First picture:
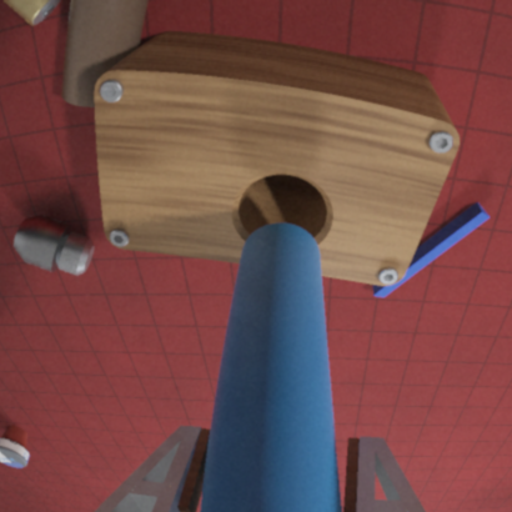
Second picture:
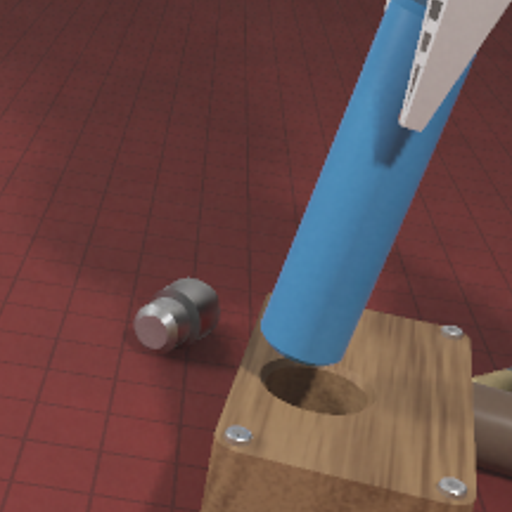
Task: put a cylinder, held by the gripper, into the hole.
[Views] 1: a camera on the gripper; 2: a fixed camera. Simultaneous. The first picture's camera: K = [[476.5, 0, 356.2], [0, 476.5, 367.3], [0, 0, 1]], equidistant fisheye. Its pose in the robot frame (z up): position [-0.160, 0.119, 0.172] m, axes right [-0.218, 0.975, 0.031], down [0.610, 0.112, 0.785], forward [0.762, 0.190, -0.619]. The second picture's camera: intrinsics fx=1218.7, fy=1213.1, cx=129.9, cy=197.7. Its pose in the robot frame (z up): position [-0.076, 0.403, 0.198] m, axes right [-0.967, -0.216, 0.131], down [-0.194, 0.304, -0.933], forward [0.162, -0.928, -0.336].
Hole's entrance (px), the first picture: [281, 216]
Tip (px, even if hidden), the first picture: [280, 255]
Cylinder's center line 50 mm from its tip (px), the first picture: [274, 376]
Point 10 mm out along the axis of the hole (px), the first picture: [278, 236]
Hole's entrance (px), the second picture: [317, 384]
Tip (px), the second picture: [299, 345]
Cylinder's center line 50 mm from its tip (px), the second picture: [372, 171]
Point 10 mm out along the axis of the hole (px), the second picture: [324, 350]
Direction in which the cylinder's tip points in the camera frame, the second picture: [-0.29, 0.87, 0.39]
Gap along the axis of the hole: 10.3 mm
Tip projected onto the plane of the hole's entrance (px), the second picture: [292, 381]
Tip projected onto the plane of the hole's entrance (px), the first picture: [283, 234]

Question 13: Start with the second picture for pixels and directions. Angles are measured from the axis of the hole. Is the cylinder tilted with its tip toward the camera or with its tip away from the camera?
It's tilted 2° with its tip away from the camera.

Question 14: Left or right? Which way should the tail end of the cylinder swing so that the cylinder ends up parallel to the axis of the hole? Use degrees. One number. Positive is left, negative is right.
+10

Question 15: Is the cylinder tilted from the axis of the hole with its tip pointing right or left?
Left

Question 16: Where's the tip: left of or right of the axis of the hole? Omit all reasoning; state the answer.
Left

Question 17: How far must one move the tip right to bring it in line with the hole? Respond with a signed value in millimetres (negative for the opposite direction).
+6.4

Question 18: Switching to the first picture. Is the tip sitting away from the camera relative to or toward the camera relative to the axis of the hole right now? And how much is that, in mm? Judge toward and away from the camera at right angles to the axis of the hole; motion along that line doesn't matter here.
Away, 6.4 mm

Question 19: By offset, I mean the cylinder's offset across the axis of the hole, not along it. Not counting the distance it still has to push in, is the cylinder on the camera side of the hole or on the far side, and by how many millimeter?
On the far side, 6.4 mm.
